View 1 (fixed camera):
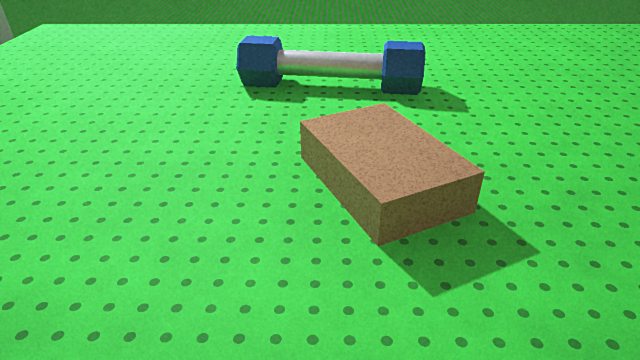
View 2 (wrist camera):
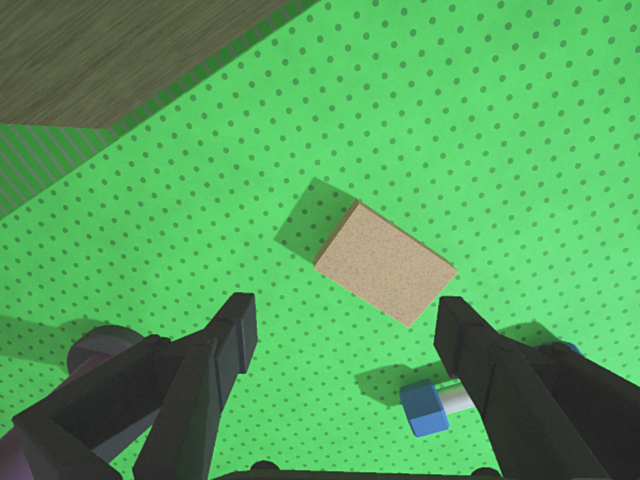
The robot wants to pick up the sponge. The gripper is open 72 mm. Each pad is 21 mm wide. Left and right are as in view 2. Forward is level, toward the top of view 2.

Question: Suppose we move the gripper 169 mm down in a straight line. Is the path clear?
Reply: No.
